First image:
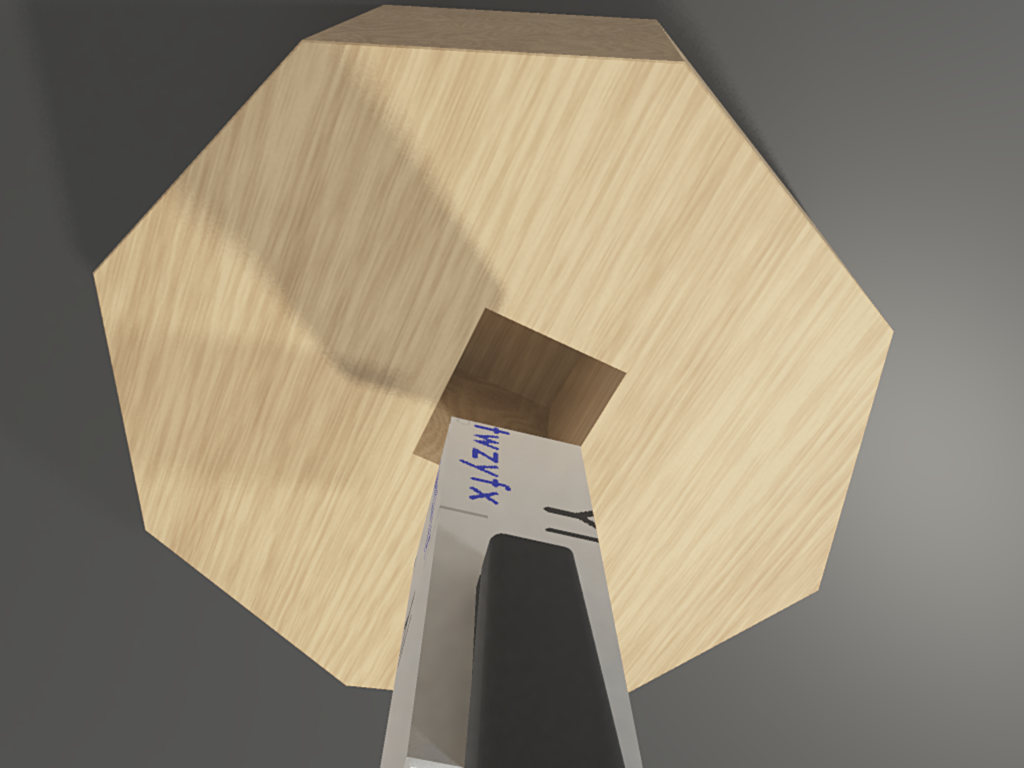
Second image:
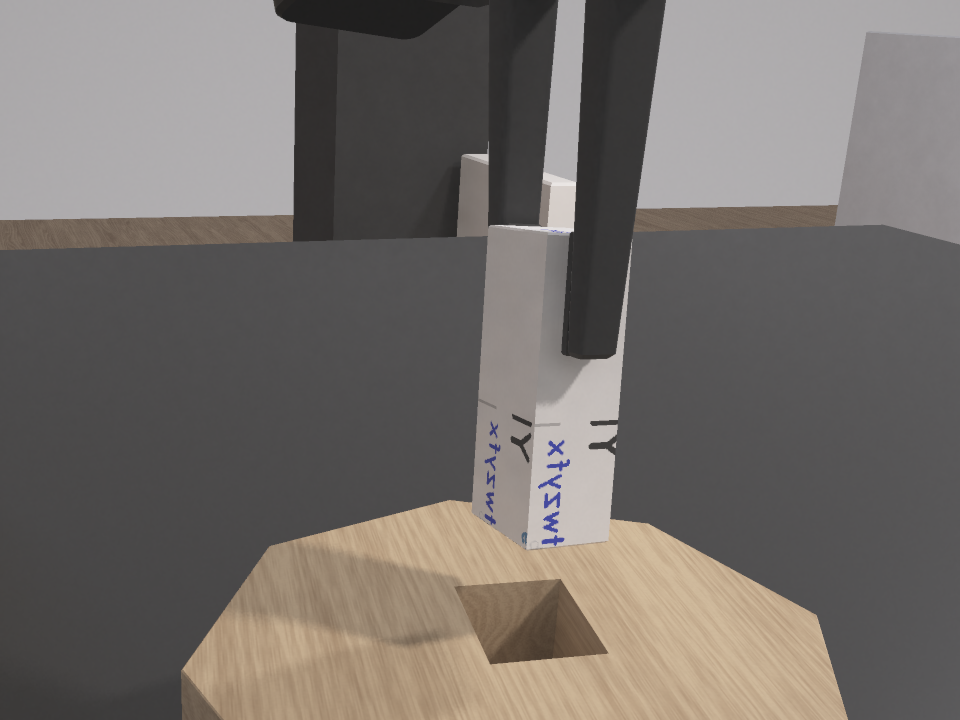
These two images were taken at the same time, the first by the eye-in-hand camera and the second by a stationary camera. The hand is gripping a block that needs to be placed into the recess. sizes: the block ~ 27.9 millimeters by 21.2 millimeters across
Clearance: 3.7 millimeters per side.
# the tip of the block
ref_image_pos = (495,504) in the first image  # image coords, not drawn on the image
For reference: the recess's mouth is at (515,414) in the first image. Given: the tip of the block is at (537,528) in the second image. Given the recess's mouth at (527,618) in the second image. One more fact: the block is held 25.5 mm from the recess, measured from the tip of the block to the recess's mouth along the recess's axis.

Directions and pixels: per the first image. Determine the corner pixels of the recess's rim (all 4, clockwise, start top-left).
(485,307), (626,372), (542,509), (412,453)

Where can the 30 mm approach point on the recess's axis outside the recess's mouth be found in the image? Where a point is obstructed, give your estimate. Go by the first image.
(501,510)

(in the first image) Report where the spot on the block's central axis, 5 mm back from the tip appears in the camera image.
(495,519)

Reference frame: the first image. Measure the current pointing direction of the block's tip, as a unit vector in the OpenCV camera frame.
[0.00, -0.37, 0.93]

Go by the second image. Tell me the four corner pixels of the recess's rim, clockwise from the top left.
(454,586), (560,578), (609,653), (490,664)

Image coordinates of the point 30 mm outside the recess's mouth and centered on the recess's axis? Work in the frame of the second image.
(537,506)

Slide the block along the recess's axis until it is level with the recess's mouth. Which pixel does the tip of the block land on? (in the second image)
(529,624)

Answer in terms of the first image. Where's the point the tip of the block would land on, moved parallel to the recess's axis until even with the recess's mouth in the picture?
(507,423)

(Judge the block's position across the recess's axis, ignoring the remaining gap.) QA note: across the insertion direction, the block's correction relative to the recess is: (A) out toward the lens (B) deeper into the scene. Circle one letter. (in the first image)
A

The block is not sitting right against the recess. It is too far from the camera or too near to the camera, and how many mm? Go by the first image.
Too far from the camera, by 2 mm.

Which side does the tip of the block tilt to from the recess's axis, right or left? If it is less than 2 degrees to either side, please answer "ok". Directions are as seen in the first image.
Left

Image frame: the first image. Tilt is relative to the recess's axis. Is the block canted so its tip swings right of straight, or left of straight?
Left

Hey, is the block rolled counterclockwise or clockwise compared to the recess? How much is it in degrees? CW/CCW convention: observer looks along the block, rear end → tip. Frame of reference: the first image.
Counterclockwise, 11 degrees

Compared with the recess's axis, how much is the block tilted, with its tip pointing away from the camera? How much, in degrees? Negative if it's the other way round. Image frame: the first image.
7

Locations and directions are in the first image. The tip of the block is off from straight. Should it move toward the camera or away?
toward
